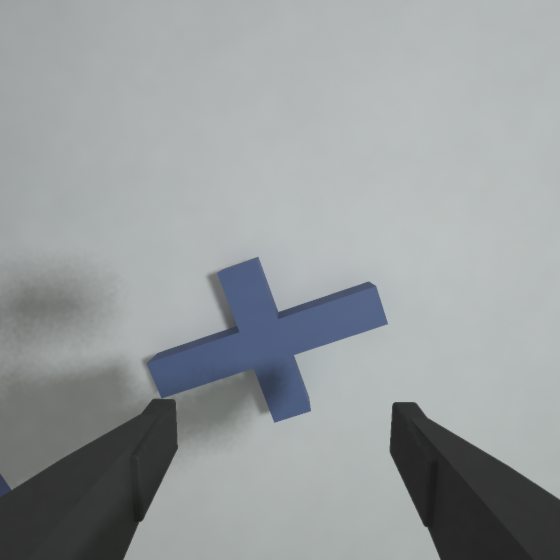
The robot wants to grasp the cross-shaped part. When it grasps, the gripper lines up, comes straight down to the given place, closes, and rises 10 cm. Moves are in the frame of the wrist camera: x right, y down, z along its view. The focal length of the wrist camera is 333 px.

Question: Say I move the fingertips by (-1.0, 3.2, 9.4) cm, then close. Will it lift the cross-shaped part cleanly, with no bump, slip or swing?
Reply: Yes.

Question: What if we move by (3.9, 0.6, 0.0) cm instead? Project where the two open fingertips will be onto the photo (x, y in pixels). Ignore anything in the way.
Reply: (289, 442) and (503, 445)

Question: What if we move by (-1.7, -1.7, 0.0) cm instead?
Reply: (127, 376) and (340, 379)

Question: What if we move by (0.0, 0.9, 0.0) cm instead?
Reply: (177, 450) and (390, 453)

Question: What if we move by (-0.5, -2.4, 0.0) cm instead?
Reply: (162, 356) and (375, 358)

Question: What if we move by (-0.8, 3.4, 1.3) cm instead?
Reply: (166, 499) and (357, 503)

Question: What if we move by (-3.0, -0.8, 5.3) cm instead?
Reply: (149, 362) and (294, 364)

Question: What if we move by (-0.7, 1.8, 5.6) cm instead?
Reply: (197, 412) and (339, 414)
